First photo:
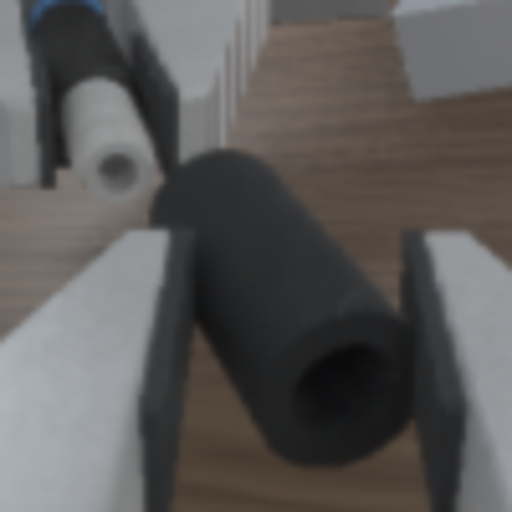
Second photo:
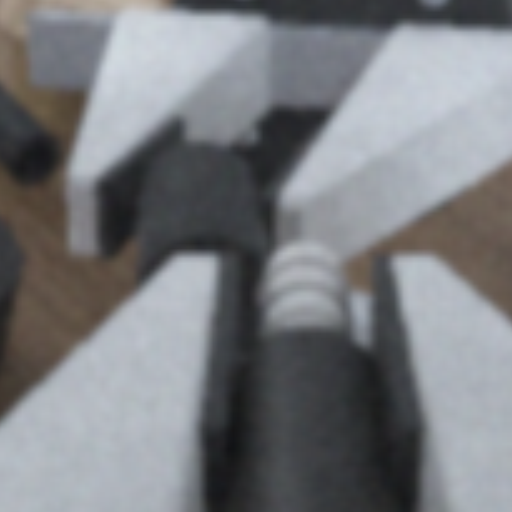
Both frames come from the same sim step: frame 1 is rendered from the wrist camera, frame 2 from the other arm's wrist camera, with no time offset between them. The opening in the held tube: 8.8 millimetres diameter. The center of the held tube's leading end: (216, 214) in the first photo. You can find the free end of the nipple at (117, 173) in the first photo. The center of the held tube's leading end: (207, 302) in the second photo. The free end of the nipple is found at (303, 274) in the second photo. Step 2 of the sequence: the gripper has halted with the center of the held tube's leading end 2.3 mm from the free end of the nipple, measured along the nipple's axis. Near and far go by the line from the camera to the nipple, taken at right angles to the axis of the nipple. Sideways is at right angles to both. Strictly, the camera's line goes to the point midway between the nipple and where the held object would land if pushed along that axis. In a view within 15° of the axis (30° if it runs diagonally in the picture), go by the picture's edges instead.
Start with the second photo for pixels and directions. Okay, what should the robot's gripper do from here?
Tilt the held tube's rear end 5° right and 4° towards the camera, pivoting on its leading end. Move the held tube 9 mm right and 5 mm towards the camera. Then push it straight on.
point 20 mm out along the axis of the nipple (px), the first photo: (146, 254)
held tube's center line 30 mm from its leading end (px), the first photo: (330, 372)
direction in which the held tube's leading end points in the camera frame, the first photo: [-0.36, -0.29, 0.89]
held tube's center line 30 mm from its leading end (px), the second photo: (199, 203)
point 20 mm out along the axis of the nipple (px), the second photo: (301, 194)
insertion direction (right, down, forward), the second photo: [0.02, 0.29, -0.96]
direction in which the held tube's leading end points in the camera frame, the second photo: [0.11, 0.23, -0.97]
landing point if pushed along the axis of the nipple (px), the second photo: (205, 313)
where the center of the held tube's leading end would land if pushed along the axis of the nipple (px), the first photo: (212, 206)
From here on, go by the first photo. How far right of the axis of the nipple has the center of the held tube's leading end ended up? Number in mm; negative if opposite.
7
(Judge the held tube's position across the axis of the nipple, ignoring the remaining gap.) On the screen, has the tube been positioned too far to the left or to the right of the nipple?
It has been positioned too far to the right.
